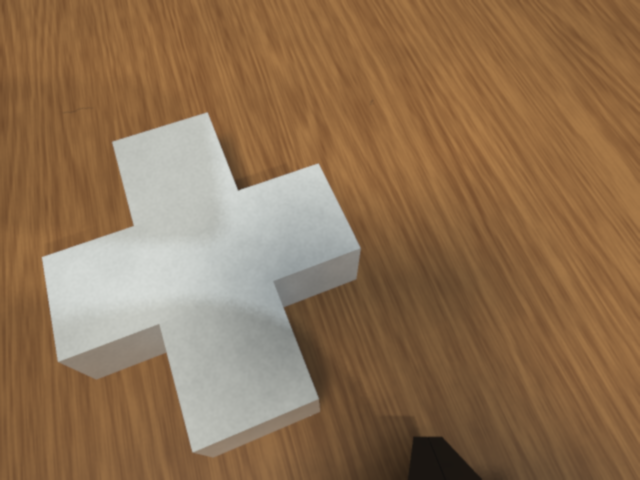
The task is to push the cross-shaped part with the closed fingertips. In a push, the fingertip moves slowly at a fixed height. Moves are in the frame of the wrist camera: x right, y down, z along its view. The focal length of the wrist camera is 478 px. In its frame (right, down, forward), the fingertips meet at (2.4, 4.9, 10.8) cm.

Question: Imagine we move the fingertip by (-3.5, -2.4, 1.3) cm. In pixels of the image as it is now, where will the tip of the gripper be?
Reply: (277, 337)

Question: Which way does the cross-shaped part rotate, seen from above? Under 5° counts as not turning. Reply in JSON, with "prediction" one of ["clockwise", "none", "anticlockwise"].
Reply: {"prediction": "clockwise"}
